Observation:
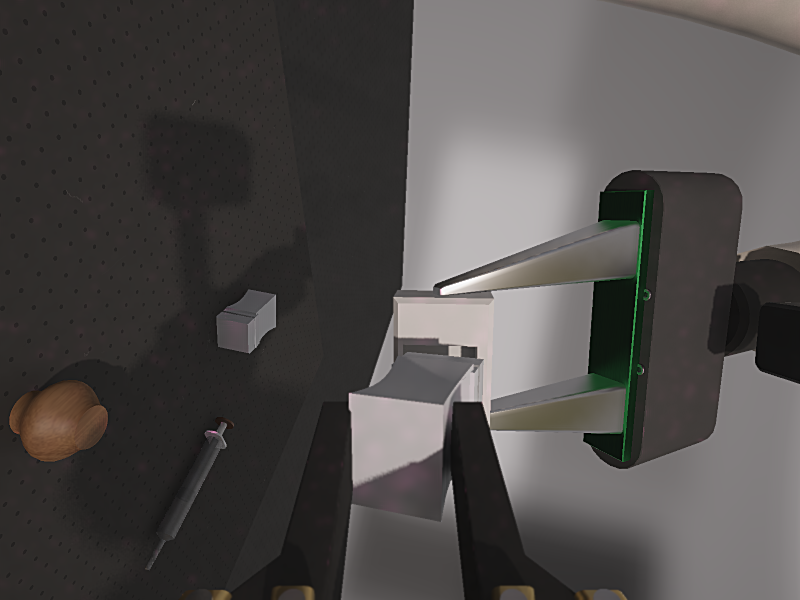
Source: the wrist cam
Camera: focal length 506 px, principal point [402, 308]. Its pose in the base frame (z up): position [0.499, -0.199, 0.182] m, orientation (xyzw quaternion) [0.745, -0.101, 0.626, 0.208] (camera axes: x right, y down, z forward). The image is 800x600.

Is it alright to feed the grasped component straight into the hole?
No. Tilt the grasped component's tail end 14° right, pivoting on its tip. Move the grasped component 2 mm left. Then slide it straight in.

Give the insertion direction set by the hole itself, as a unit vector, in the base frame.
[0.97, -0.24, -0.08]

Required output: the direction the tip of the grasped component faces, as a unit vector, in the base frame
[0.96, -0.22, 0.17]

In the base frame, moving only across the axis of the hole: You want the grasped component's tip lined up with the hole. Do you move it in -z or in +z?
-z

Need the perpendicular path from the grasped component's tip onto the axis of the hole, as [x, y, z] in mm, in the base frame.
[-0.2, -0.2, -2.0]

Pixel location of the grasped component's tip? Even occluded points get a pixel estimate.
[444, 391]

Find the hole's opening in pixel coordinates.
[439, 381]

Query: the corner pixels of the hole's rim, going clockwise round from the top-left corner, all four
[402, 344], [477, 346], [475, 416], [402, 414]

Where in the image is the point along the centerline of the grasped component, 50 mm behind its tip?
[394, 457]

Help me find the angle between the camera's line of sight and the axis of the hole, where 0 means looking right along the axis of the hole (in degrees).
19°

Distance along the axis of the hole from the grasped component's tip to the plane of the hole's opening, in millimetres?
10 mm

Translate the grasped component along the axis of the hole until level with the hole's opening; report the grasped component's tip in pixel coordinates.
[445, 381]

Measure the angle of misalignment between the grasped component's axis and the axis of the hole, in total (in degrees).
14°
